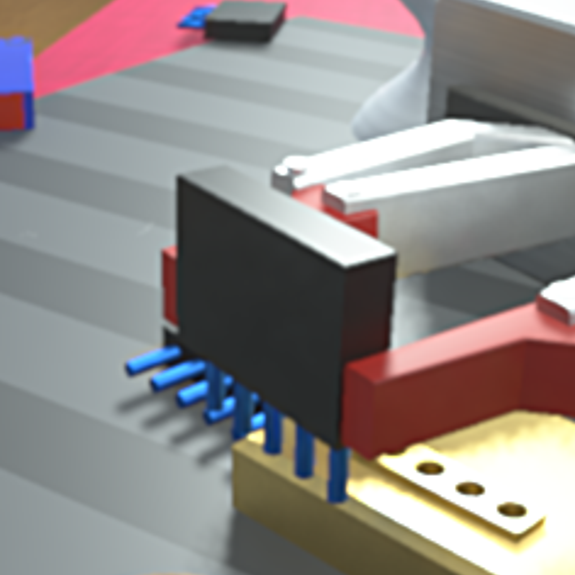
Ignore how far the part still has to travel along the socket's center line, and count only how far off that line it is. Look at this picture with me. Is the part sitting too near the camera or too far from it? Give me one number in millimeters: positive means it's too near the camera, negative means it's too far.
+1.3 mm
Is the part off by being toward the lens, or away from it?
Toward the lens, 1.3 mm.
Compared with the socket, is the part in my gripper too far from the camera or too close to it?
It's too close to the camera.
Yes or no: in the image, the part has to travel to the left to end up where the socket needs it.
No
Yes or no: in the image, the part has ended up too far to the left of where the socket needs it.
Yes
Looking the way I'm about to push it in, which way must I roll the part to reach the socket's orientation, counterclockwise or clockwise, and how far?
Counterclockwise, 8°.
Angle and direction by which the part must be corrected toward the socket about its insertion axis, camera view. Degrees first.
8° counterclockwise
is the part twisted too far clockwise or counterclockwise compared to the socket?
clockwise
